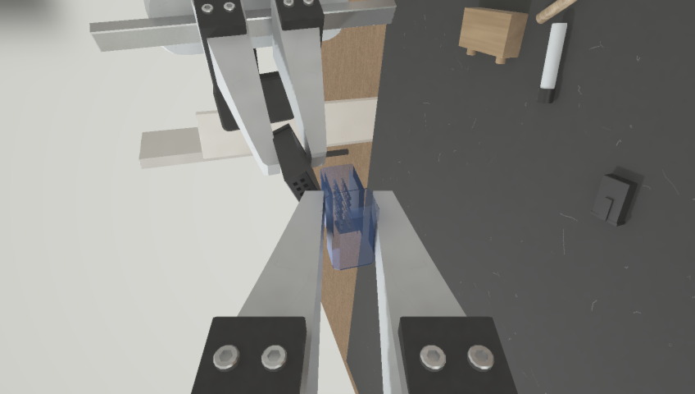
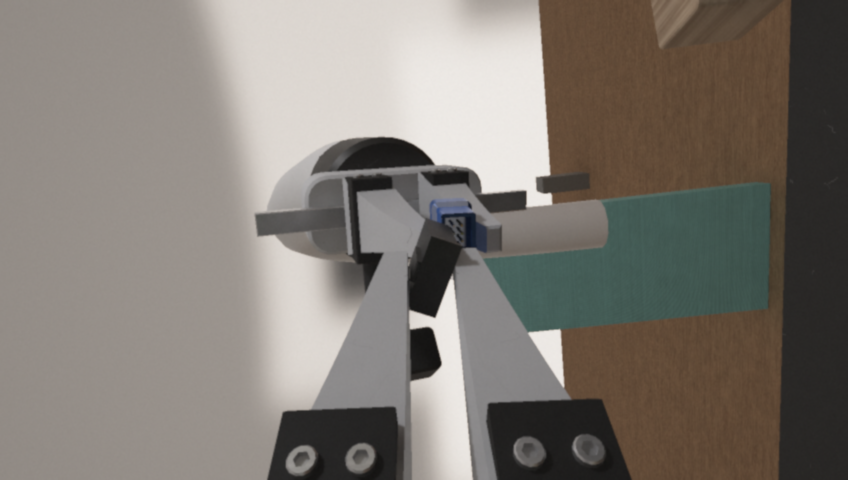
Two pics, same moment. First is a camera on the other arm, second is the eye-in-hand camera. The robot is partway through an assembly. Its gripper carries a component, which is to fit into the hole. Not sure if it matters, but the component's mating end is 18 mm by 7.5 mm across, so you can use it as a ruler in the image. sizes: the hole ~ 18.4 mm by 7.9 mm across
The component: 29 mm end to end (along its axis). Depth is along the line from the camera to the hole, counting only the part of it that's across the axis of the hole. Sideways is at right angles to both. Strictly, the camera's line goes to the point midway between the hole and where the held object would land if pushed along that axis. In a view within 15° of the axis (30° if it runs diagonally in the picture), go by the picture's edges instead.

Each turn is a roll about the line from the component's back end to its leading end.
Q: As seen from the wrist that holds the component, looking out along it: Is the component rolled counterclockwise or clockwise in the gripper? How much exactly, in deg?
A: 22° clockwise
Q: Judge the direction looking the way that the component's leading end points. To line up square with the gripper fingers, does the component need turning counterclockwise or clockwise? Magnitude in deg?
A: 22° counterclockwise
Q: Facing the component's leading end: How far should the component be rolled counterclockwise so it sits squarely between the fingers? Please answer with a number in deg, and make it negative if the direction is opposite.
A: -22
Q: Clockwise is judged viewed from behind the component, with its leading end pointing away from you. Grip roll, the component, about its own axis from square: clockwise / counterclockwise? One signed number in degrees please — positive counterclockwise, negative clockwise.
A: -22
